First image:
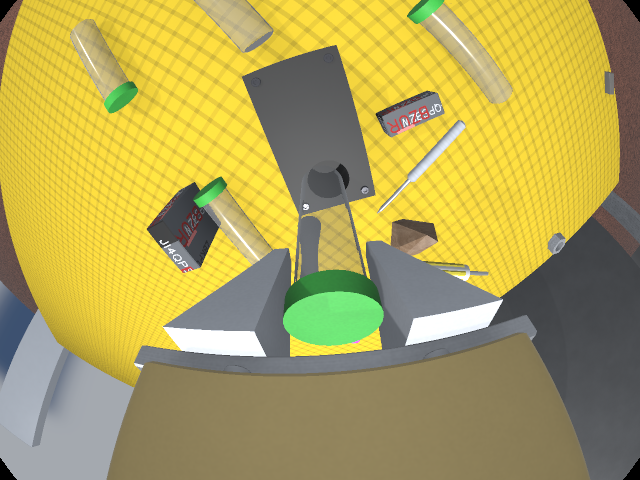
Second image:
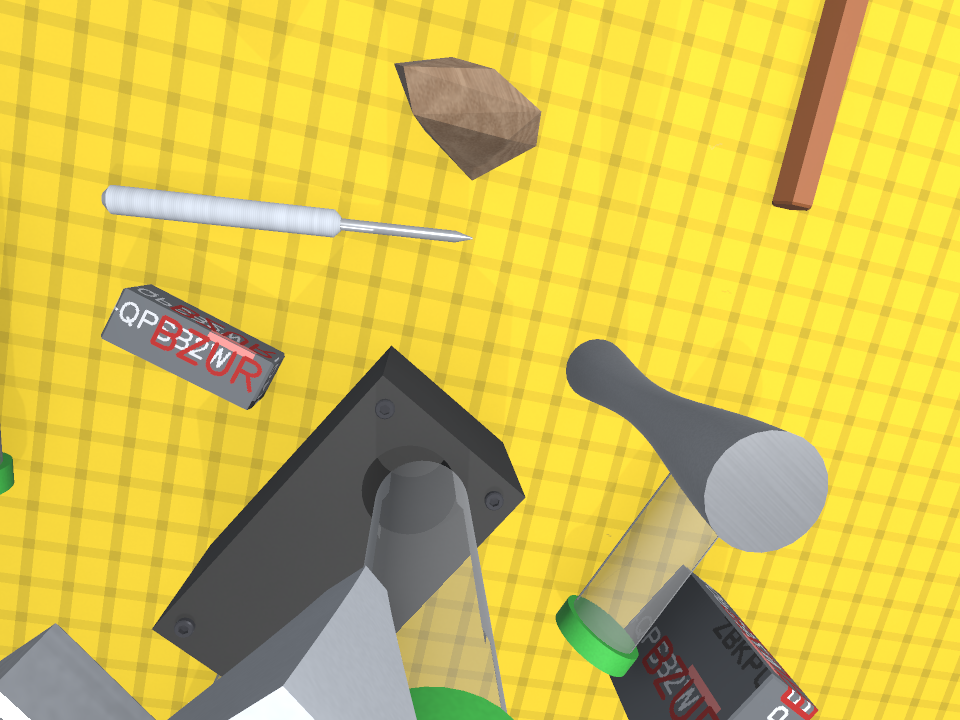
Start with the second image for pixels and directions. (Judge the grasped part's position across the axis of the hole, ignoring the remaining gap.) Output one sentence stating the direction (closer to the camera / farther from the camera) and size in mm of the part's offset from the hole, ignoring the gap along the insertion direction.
The part is 2 mm farther from the camera.
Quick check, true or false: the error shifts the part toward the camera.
False
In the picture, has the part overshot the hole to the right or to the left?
It has overshot to the right.
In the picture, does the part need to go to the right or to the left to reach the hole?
It needs to go to the left.
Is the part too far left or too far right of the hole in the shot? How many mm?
Right, 3 mm
